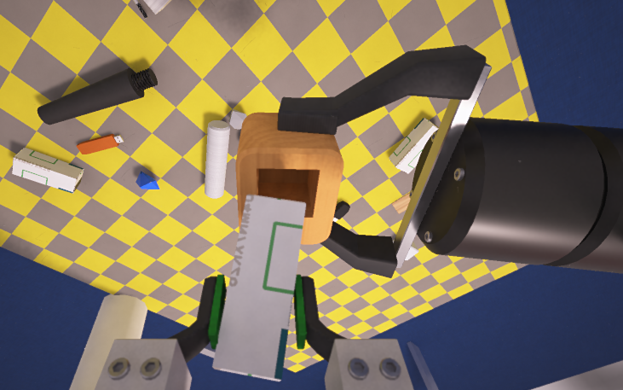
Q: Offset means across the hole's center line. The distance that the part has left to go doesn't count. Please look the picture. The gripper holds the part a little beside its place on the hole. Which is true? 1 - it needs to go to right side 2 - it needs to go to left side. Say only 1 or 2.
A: 1
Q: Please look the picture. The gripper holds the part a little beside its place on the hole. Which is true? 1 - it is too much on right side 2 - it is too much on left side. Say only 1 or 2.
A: 2
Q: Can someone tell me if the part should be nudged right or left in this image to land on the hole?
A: It should be nudged right.
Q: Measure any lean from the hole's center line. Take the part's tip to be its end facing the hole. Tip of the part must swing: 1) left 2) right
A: 1
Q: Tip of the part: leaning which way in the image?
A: Right
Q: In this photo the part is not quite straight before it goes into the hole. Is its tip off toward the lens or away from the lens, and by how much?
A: Toward the lens, 33°
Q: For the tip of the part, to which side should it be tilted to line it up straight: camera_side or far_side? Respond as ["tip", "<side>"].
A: ["tip", "far_side"]
